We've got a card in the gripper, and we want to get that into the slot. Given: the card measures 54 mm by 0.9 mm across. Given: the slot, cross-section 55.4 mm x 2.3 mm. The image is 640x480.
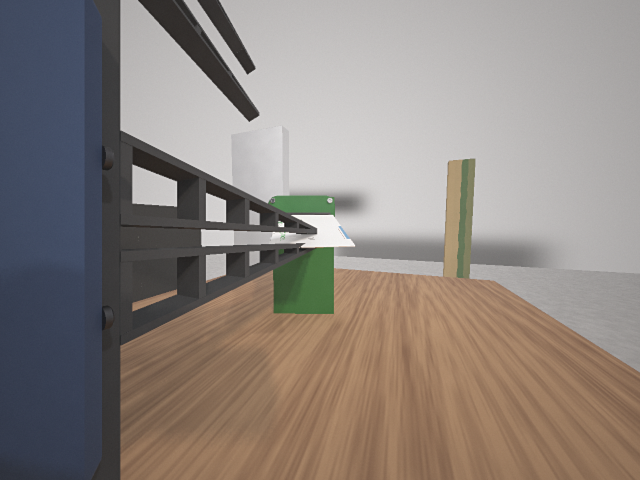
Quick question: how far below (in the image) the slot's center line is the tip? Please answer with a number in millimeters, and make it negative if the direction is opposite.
0.0

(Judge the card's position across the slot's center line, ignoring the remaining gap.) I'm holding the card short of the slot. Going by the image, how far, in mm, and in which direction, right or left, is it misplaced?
4.6 mm, right

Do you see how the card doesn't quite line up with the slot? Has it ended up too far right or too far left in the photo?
It's ended up too far right.

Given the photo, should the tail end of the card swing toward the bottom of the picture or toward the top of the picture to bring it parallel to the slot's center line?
Up

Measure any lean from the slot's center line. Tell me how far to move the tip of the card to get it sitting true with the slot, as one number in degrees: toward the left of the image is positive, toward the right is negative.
-5°
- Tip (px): (305, 215)
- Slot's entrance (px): (301, 215)
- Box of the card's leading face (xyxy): [279, 214, 331, 216]
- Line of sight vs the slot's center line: 4°
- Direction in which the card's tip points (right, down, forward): [-0.08, -0.32, 0.94]
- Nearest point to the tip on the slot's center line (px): (300, 215)
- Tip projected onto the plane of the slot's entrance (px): (305, 215)
